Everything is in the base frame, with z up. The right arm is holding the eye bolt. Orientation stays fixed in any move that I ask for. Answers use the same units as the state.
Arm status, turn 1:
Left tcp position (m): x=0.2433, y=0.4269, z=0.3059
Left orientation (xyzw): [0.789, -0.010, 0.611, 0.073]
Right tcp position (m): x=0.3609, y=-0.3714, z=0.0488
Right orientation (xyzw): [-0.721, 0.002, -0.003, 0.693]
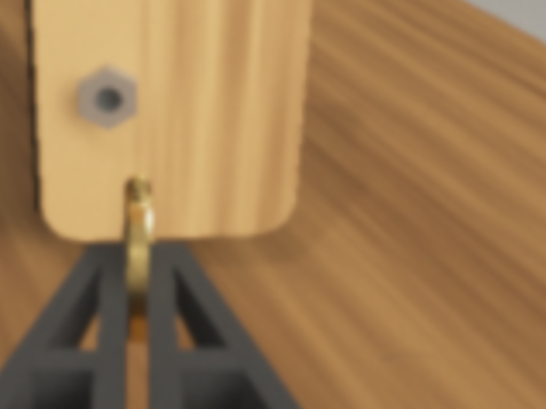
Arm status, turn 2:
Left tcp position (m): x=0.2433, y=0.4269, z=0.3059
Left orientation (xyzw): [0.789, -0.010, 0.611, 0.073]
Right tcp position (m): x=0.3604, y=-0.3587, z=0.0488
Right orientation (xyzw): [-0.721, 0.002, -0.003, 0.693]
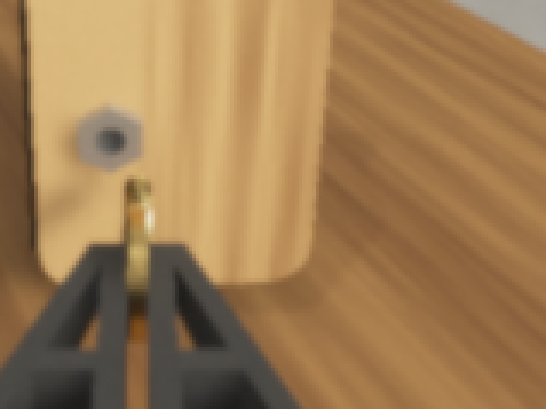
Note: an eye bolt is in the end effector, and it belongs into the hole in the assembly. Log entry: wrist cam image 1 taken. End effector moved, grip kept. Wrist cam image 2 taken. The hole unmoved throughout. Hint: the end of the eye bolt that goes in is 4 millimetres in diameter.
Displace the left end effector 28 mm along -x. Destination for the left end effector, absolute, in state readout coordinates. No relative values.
x=0.2153, y=0.4269, z=0.3059
